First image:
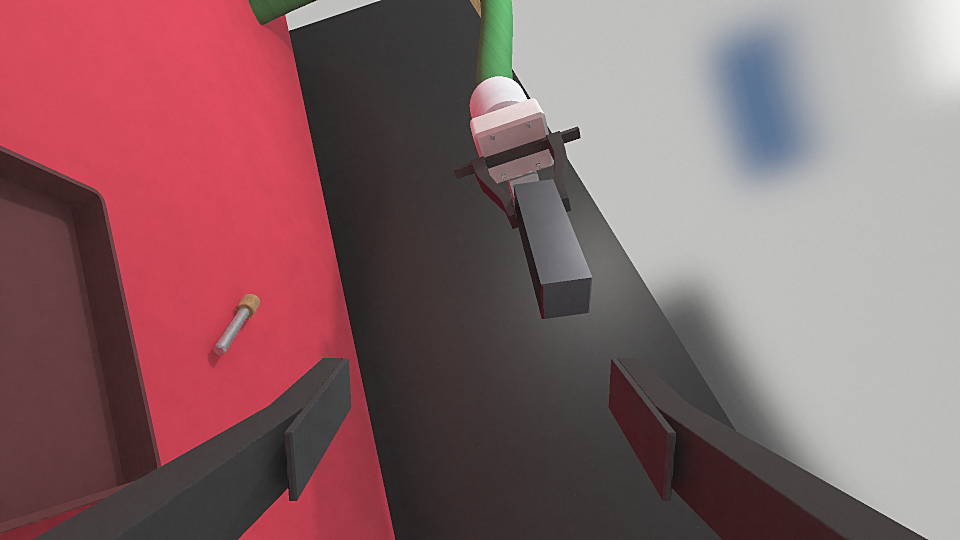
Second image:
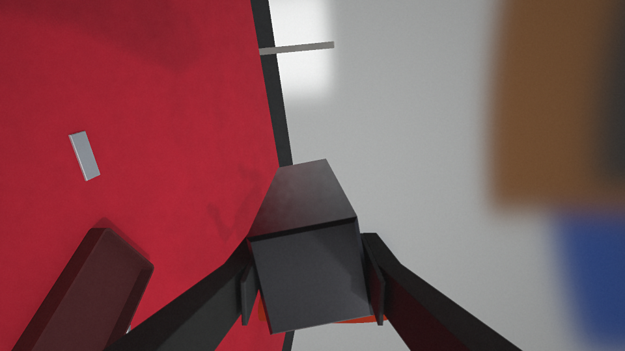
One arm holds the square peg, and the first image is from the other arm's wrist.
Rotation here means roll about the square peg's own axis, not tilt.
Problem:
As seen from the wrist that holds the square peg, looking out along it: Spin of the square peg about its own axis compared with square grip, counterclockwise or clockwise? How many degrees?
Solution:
11° counterclockwise
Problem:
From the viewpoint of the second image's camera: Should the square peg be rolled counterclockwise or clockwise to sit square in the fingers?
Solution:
Clockwise
